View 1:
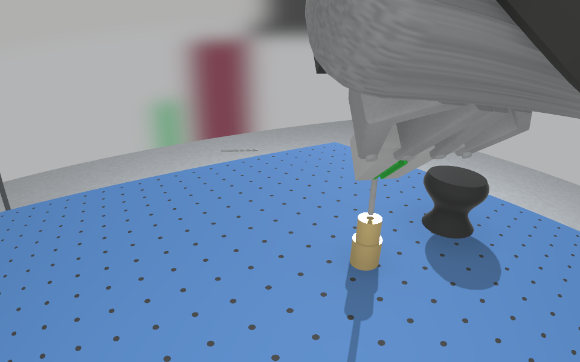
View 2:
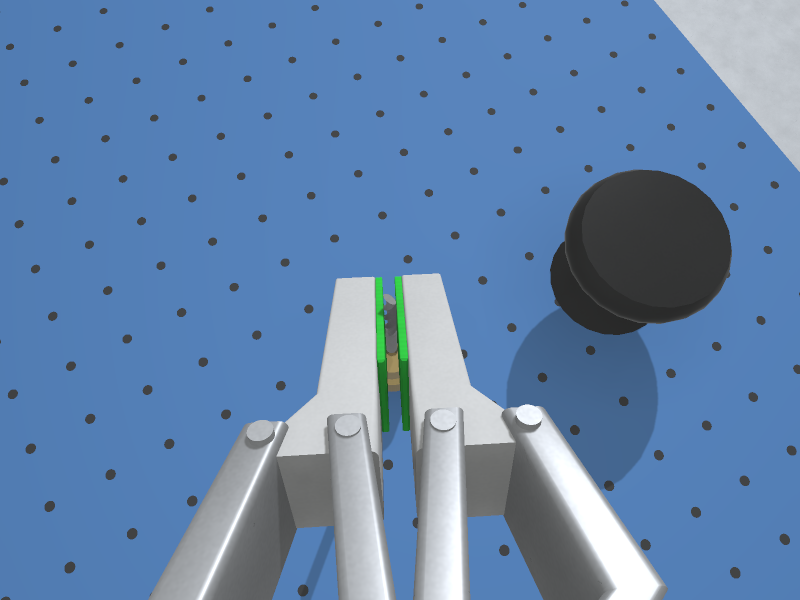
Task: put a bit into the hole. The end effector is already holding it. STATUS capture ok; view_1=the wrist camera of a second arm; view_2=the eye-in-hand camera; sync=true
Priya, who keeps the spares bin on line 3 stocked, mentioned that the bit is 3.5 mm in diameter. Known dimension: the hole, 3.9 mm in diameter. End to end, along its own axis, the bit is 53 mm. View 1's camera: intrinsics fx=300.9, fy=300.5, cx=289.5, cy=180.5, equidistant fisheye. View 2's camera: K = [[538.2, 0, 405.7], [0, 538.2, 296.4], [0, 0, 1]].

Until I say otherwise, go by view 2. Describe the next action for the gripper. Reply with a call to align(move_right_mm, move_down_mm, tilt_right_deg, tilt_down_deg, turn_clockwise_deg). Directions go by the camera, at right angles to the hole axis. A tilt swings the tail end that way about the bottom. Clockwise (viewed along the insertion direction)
align(0.0, 0.1, 0, 0, 0)
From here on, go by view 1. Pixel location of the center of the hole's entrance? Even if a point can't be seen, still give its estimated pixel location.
(370, 218)
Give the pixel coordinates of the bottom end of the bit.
(370, 214)
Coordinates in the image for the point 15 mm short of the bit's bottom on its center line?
(373, 190)
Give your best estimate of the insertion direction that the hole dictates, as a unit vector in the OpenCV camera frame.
[0.01, 0.93, 0.36]
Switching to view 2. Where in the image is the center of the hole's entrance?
(391, 349)
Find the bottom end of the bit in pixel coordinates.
(391, 347)
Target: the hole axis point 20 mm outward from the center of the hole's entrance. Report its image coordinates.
(390, 335)
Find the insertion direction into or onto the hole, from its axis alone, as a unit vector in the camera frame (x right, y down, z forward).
[-0.02, 0.30, 0.95]
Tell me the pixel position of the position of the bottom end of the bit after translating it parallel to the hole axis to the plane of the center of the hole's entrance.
(391, 349)
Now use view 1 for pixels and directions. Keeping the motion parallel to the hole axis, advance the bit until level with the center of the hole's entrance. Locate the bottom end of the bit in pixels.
(370, 217)
